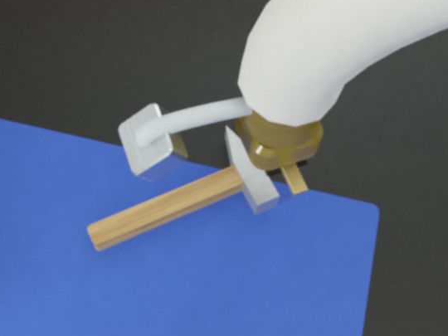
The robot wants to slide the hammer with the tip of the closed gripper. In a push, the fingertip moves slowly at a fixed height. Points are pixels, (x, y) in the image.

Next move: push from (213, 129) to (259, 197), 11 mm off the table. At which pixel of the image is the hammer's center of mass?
(241, 178)

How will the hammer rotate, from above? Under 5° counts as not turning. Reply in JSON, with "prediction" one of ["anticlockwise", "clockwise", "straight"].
{"prediction": "straight"}
